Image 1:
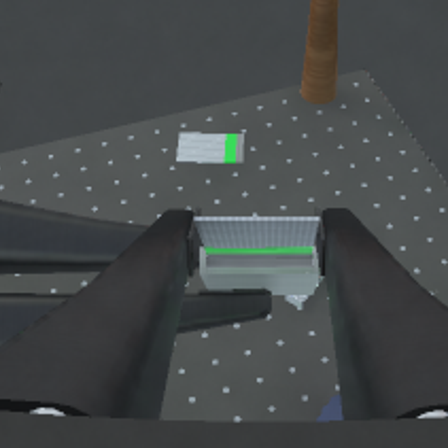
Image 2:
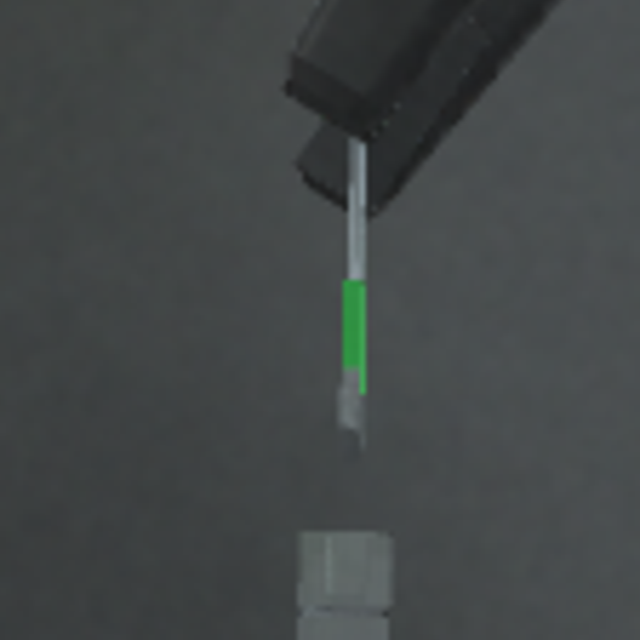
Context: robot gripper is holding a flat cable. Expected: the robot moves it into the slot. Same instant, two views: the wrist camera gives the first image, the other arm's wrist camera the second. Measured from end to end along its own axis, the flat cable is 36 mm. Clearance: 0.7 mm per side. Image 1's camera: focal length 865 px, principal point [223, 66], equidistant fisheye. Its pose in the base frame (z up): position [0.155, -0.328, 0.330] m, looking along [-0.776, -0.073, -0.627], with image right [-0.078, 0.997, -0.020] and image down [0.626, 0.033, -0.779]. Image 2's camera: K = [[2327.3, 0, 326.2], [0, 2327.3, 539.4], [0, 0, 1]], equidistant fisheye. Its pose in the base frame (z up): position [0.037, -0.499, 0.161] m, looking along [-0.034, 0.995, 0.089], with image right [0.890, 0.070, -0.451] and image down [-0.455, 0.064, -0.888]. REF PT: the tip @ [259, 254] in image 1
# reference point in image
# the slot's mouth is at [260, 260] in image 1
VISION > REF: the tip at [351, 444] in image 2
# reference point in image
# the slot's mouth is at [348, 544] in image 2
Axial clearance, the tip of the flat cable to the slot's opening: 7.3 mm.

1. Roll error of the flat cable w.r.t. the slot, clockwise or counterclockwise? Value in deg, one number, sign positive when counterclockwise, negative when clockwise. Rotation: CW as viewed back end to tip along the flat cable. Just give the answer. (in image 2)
0.0
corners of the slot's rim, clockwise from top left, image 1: [207, 254], [312, 254], [312, 265], [207, 266]
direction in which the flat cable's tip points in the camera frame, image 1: [0.05, 0.39, 0.92]
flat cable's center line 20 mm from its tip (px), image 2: [358, 174]
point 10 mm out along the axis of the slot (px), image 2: [352, 406]
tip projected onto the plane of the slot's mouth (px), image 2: [348, 544]
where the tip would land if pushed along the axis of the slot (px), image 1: [260, 260]

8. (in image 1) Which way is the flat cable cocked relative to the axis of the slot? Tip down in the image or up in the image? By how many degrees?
0.0°
